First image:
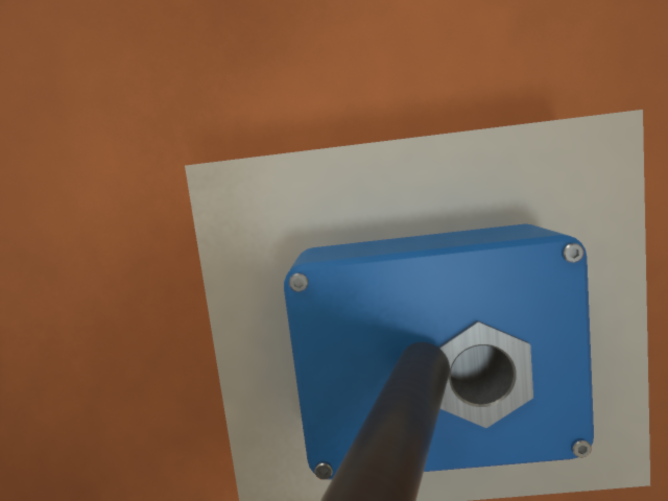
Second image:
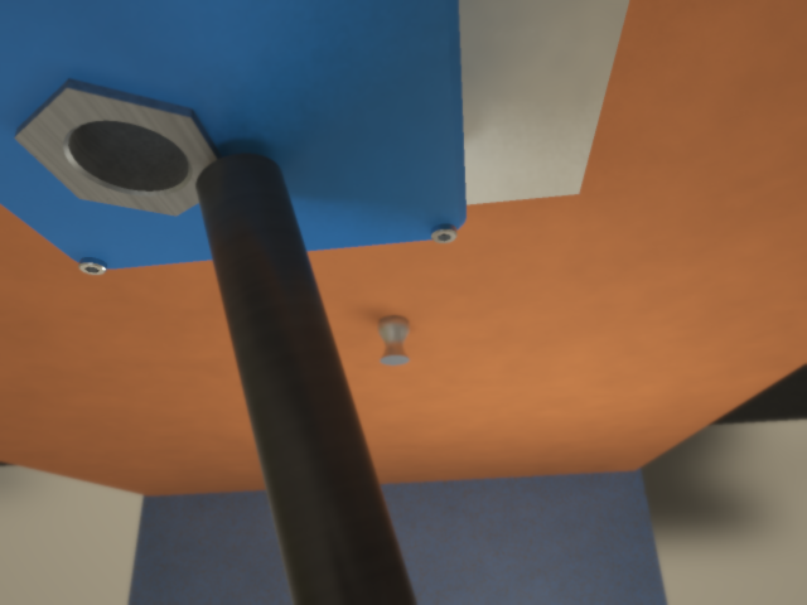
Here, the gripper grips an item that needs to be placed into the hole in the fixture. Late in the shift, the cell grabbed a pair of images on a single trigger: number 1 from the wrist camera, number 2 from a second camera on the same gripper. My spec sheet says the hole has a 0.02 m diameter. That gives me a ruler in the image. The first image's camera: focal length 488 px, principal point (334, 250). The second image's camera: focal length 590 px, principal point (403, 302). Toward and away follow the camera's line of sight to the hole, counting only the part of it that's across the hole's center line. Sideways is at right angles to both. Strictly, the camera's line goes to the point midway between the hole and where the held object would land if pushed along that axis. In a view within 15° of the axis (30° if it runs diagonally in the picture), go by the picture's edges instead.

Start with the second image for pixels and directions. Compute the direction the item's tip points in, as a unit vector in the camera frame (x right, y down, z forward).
[-0.32, -0.86, 0.40]
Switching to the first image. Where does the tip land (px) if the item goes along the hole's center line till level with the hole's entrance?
(422, 363)
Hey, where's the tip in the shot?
(424, 366)
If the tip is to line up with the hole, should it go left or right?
Right
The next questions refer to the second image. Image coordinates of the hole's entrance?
(130, 161)
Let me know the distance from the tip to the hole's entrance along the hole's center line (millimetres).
2.5 mm
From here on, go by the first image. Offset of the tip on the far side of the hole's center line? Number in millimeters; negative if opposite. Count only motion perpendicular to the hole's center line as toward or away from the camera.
-12.4
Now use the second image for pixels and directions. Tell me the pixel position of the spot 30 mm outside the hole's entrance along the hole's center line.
(100, 313)
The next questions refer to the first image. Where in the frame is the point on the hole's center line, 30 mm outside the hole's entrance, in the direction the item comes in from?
(513, 423)
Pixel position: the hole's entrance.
(482, 376)
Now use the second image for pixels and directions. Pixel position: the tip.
(240, 183)
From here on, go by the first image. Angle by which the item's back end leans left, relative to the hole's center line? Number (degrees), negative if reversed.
+15
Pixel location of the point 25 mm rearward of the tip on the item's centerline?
(409, 401)
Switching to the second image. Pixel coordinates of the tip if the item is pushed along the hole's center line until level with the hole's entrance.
(241, 172)
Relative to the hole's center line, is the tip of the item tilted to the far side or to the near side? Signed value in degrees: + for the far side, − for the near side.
+7
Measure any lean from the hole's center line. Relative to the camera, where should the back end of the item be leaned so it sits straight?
Away from the camera
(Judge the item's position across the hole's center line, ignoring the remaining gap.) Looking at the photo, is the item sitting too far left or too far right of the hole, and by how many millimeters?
Too far right, 19.2 mm
